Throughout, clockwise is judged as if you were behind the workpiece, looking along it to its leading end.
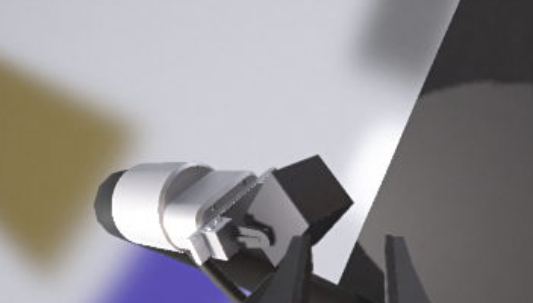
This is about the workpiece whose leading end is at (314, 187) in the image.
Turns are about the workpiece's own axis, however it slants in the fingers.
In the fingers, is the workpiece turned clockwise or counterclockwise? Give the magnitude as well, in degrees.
15 degrees counterclockwise

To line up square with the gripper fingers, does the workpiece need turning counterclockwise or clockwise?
Clockwise
